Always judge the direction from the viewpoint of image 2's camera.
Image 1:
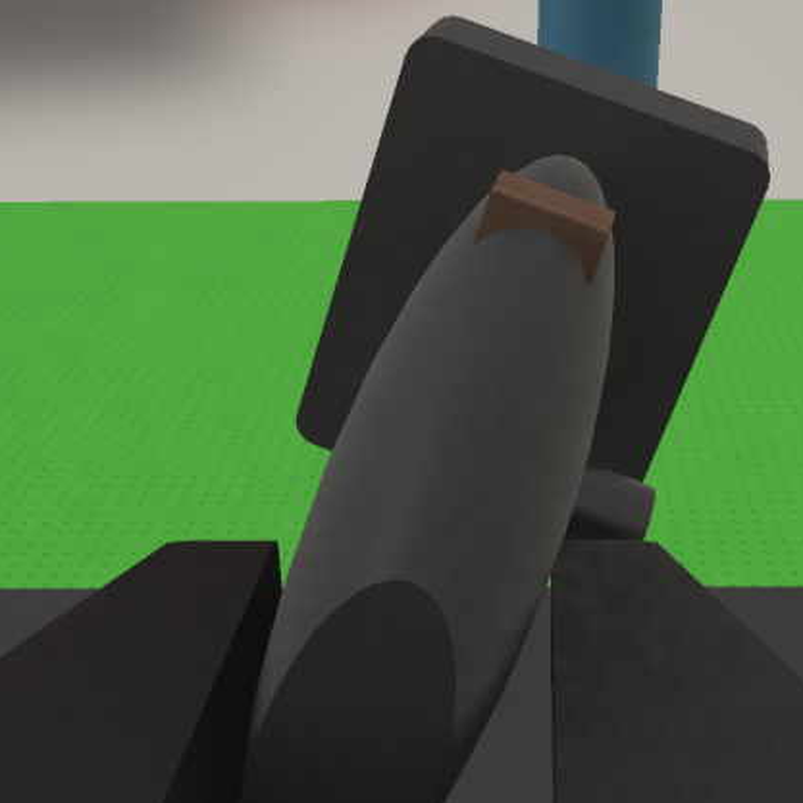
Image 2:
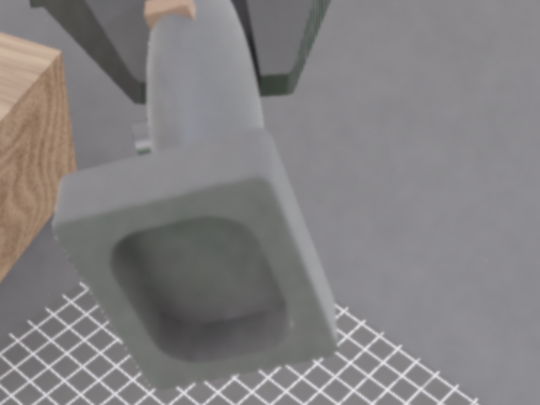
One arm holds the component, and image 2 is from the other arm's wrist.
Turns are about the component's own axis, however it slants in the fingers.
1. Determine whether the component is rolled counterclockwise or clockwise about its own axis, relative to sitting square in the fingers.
counterclockwise

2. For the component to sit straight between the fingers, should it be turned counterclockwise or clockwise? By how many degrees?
clockwise, 19°
